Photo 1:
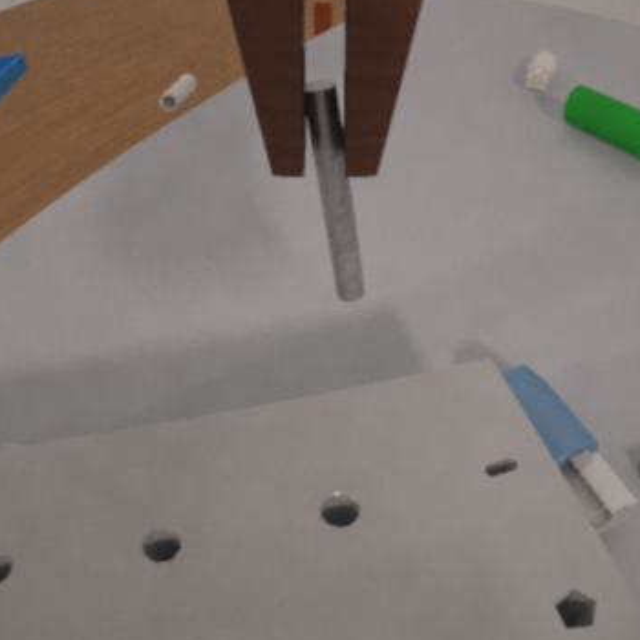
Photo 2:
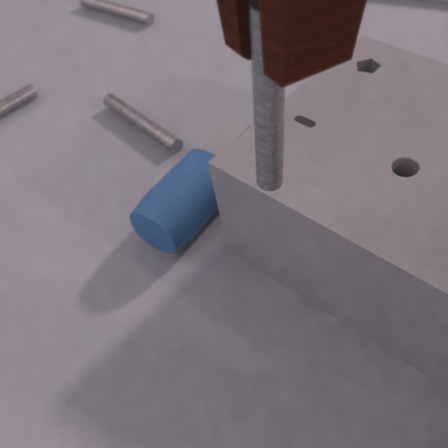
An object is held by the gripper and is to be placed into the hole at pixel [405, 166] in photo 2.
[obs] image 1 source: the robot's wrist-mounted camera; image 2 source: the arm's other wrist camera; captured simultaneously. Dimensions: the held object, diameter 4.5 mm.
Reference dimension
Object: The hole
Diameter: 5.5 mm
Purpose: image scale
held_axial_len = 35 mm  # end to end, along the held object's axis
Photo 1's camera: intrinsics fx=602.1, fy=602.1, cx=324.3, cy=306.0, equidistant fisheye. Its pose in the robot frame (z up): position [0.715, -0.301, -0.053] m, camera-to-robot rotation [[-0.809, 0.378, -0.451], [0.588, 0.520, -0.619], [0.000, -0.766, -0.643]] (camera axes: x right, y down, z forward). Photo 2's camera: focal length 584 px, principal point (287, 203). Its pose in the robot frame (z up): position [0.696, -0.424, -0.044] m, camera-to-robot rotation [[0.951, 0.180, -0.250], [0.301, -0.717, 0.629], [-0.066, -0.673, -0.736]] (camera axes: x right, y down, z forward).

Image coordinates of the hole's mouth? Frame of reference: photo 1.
(340, 509)

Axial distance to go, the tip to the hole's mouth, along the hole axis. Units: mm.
14.7 mm

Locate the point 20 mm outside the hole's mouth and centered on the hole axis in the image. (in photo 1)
(343, 423)

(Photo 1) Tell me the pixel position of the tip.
(351, 293)

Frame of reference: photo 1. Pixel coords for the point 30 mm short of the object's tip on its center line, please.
(324, 119)

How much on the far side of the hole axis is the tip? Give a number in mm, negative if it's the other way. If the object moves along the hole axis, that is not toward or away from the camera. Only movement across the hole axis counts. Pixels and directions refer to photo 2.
-18.5

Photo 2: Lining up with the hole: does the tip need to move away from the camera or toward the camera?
away

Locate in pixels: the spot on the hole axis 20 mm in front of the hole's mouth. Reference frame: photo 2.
(414, 86)

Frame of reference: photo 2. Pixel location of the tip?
(269, 180)

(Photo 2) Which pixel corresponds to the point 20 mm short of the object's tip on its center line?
(268, 93)

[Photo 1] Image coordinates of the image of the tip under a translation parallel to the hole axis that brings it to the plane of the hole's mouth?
(348, 357)

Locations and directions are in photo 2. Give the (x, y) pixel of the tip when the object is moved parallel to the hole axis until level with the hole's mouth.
(276, 235)

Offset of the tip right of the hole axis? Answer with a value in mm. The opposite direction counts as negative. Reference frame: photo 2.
-24.9

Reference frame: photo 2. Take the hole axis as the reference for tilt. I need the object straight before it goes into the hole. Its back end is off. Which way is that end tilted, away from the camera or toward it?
Toward the camera.

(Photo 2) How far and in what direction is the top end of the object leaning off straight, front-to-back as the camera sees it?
6° toward the camera
